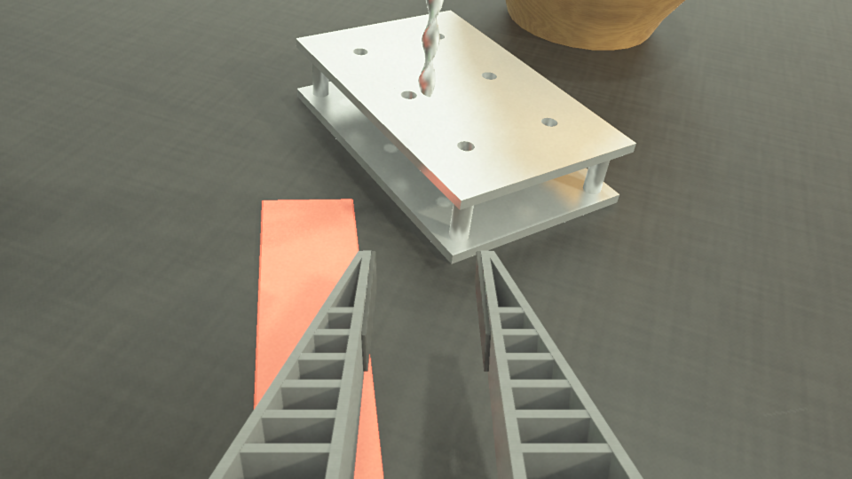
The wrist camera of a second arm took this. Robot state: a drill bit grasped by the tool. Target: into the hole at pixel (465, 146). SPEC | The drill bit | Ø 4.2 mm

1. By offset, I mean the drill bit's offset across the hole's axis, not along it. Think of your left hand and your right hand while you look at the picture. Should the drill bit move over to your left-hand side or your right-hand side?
It should move over to the right-hand side.

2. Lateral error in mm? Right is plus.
-11.5 mm
